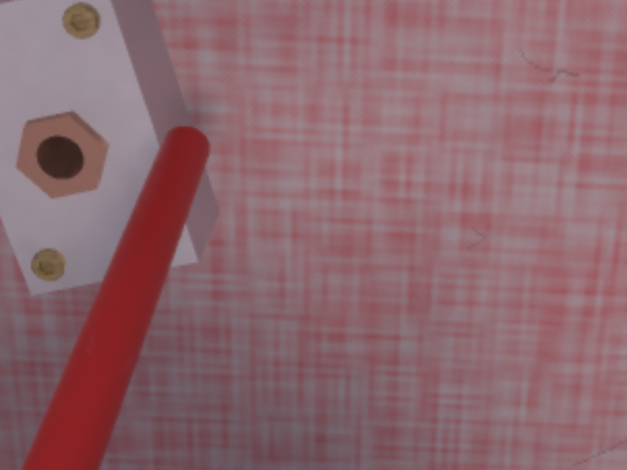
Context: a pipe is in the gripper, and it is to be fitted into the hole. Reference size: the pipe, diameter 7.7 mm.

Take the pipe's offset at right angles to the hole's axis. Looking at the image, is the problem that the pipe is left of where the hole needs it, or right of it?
It's right of it.

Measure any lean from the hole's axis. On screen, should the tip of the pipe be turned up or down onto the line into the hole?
down

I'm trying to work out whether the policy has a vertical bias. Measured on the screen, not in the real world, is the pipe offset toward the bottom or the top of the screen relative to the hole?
Top

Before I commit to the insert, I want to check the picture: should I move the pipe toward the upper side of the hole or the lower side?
Move it toward the lower side in the picture.
